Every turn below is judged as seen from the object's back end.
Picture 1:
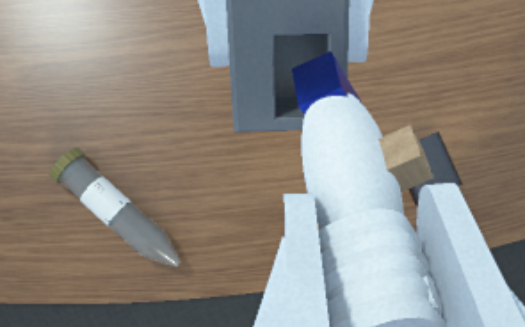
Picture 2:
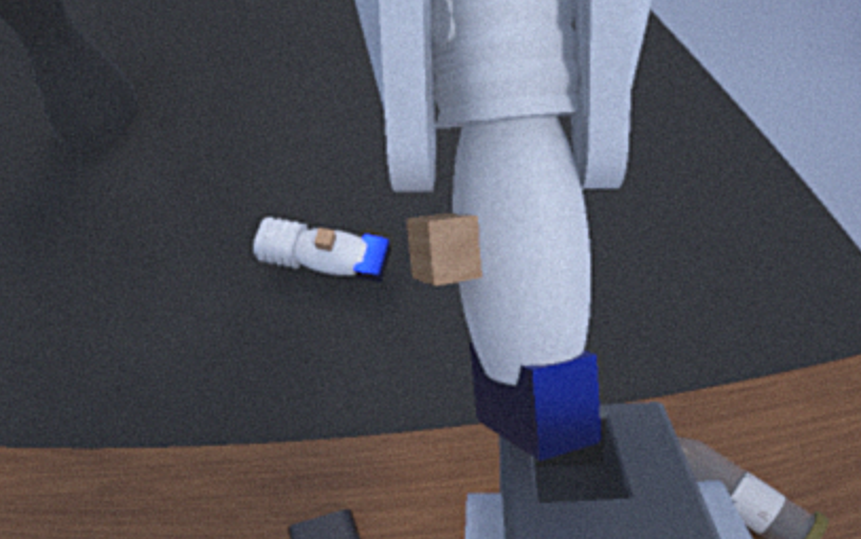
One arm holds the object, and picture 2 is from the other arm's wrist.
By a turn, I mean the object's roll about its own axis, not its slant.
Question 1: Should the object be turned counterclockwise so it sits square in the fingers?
no

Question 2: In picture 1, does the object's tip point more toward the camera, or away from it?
away

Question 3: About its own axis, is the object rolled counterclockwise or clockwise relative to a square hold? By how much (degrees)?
counterclockwise, 25 degrees
